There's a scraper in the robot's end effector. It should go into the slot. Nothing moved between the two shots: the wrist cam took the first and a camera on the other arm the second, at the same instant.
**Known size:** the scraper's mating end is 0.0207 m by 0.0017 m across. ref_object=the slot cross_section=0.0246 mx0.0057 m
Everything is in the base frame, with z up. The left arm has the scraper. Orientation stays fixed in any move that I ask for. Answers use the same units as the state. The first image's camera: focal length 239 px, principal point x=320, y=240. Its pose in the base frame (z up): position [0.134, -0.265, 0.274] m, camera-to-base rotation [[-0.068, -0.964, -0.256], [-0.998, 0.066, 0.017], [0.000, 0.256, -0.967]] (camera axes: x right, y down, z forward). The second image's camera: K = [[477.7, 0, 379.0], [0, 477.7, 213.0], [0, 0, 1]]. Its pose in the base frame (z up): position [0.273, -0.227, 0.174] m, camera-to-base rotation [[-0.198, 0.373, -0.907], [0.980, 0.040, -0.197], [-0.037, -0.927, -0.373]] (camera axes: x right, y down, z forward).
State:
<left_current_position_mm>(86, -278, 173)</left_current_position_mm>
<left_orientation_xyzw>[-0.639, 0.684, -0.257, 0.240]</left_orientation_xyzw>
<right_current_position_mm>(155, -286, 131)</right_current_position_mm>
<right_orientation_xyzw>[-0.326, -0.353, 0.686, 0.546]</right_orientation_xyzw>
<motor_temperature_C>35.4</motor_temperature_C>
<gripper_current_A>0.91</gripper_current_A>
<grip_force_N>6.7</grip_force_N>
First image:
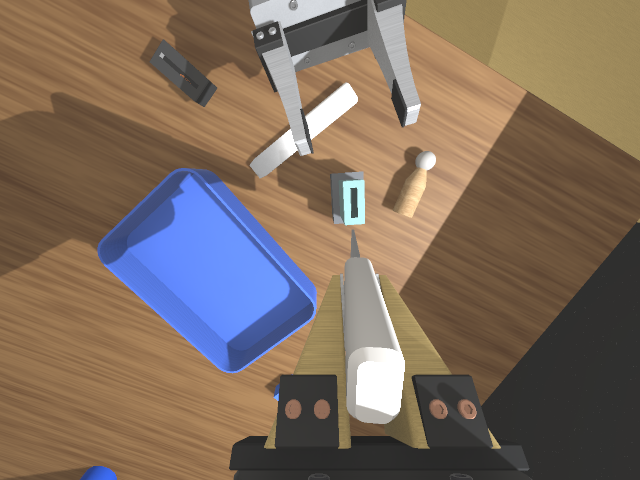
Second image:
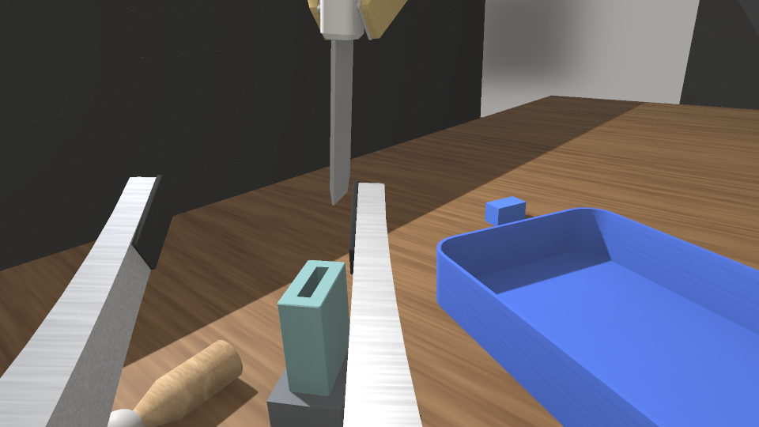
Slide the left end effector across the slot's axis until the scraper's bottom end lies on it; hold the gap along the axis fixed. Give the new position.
(110, -284, 173)

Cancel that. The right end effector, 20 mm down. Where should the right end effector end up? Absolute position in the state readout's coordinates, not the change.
(155, -286, 111)
